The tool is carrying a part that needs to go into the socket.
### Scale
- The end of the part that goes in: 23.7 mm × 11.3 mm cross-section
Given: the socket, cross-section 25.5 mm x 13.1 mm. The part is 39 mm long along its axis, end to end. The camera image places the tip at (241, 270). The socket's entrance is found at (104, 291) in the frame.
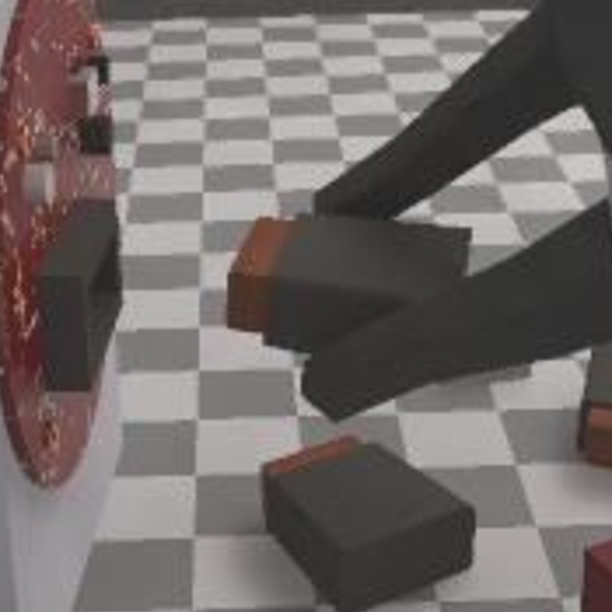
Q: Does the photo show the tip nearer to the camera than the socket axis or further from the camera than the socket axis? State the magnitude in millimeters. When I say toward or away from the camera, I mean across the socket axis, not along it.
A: Hard to tell from this view: somewhere between 12 mm nearer and 2 mm further. A closer look or another angle would help.

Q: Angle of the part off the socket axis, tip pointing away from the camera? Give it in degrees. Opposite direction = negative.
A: +4.7

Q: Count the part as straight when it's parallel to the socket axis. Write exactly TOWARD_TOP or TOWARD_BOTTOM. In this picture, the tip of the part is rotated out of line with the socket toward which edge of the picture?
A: TOWARD_TOP

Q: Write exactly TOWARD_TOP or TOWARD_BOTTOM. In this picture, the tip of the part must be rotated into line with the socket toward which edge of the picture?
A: TOWARD_BOTTOM

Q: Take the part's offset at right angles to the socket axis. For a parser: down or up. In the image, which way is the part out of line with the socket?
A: up

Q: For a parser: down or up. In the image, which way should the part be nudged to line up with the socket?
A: down

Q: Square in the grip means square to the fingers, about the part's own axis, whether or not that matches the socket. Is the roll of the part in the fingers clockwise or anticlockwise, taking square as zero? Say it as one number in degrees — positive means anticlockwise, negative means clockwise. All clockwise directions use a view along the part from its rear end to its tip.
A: -18.4

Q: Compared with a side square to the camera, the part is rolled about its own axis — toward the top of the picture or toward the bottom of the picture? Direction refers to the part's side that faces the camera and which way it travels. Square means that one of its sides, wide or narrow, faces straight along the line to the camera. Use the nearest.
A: Down

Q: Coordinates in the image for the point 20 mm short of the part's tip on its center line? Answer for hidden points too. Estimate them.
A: (351, 287)

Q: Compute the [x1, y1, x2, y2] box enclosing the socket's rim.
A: [88, 230, 118, 356]

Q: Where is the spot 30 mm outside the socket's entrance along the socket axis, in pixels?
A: (269, 294)

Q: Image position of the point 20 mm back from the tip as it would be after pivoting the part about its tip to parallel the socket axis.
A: (353, 272)

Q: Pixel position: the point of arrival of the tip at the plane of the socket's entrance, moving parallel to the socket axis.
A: (102, 268)

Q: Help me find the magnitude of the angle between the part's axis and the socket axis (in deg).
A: 8.8
